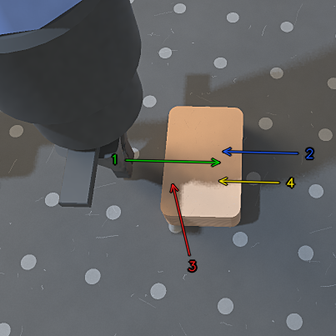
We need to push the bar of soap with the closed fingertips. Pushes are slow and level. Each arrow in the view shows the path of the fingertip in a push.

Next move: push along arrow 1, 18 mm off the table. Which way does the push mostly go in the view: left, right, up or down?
right

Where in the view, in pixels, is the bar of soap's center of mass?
(204, 165)

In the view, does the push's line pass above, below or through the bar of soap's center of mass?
Through it

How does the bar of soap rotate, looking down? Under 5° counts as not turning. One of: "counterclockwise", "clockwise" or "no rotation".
no rotation
